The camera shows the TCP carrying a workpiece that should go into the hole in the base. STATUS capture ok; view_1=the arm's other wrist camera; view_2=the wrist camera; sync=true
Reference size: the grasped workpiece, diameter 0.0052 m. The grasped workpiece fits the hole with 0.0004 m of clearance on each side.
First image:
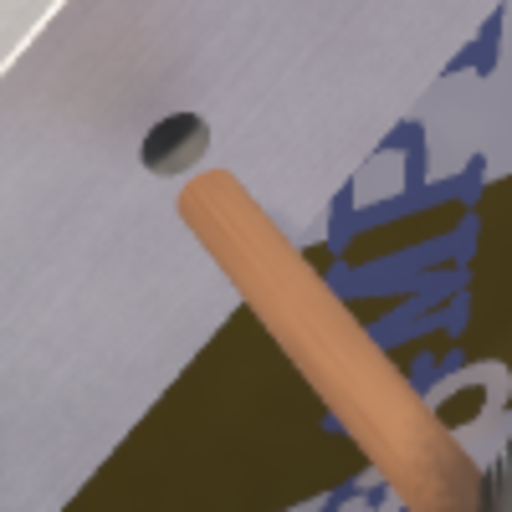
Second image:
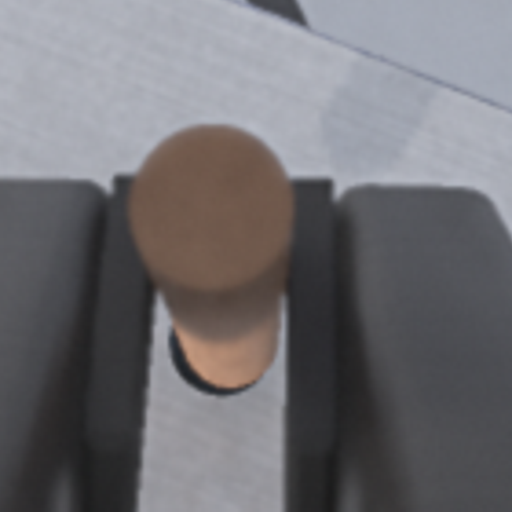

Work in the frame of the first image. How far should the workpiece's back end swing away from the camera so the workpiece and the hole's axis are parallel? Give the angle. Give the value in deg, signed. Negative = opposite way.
0
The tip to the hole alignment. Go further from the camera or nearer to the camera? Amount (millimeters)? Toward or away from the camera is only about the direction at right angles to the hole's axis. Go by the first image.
0.2 mm nearer
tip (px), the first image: [207, 196]
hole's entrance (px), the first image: [176, 144]
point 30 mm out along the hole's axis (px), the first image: [372, 384]
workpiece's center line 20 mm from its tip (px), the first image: [339, 359]
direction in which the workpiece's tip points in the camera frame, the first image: [-0.59, -0.55, 0.59]
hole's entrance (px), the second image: [221, 340]
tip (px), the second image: [231, 337]
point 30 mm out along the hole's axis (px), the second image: [212, 295]
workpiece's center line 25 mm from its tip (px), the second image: [225, 298]
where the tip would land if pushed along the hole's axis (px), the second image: [232, 345]
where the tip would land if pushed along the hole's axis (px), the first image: [170, 151]
